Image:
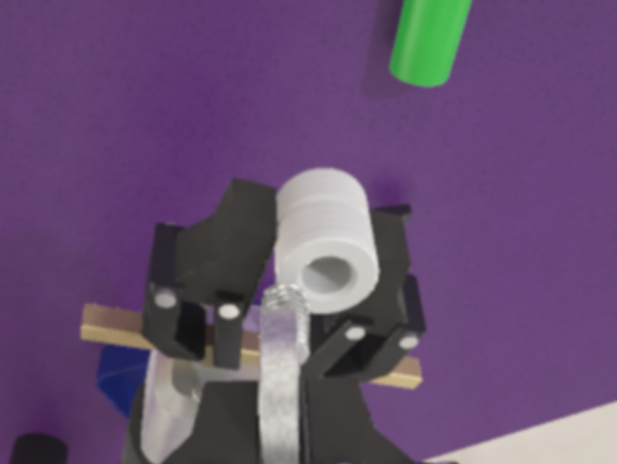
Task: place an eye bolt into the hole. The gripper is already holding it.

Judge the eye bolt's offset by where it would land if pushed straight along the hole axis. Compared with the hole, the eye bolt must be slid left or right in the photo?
Right

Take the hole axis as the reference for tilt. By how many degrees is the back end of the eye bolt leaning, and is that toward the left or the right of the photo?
3°, toward the left.

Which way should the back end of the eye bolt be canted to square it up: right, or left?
It should be canted right.

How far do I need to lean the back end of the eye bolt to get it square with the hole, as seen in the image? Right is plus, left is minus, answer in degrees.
3°

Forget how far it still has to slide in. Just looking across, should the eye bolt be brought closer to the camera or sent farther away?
closer

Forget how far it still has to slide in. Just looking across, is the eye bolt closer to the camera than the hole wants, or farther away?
farther away

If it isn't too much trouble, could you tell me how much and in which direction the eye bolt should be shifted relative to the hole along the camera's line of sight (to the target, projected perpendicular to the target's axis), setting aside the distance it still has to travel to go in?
2.7 mm toward the camera
